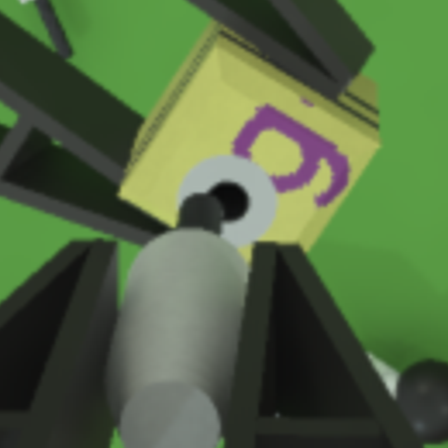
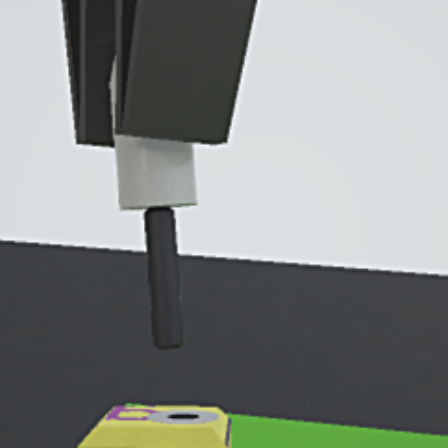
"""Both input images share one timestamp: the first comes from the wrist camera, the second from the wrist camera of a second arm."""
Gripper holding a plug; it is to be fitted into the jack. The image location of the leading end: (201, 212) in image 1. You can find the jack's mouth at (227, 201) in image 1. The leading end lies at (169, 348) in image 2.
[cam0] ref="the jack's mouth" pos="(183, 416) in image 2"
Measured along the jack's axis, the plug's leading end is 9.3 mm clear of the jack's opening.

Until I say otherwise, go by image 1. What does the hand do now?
Swing the plug's back end 5° away from the camera, pivoting on its leading end. Shift the plug 2.2 mm right and 2.7 mm away from the camera. Then guide it straight in.
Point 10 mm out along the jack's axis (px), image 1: (219, 247)
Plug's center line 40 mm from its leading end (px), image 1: (170, 421)
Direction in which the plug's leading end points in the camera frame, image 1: [-0.04, -0.11, 0.99]
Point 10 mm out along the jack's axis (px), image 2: (184, 340)
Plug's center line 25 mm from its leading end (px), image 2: (154, 152)
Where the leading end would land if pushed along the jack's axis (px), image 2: (168, 421)
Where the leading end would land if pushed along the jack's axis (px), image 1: (209, 171)
